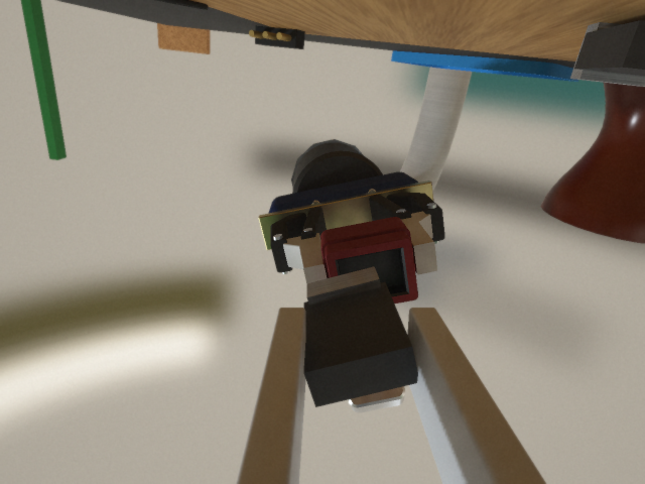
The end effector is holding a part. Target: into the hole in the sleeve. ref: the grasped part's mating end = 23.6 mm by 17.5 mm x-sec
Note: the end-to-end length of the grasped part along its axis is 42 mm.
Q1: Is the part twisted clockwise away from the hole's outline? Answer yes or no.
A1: No
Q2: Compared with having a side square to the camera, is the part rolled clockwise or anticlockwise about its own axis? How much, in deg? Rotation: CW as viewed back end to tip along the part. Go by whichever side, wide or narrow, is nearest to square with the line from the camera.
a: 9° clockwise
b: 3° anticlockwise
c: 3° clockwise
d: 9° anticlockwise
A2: b
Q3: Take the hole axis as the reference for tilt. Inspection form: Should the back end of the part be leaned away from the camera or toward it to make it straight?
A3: The back end should be leaned 3° toward the camera.
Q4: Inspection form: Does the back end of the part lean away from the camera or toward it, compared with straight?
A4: The back end leans 3° away from the camera.
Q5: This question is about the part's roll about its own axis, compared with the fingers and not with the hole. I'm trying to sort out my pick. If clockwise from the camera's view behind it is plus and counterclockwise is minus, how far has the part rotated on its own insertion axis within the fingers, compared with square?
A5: -15°
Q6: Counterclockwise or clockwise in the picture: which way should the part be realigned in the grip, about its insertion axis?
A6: clockwise
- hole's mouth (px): (372, 277)
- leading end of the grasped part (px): (346, 295)
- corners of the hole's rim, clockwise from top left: (337, 261), (401, 249), (407, 292), (345, 303)
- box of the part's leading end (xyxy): [308, 266, 382, 323]
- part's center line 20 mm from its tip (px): (352, 328)
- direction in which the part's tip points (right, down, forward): [-0.04, -0.36, 0.93]
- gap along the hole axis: 11.8 mm
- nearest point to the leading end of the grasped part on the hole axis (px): (377, 291)
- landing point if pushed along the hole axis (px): (344, 281)
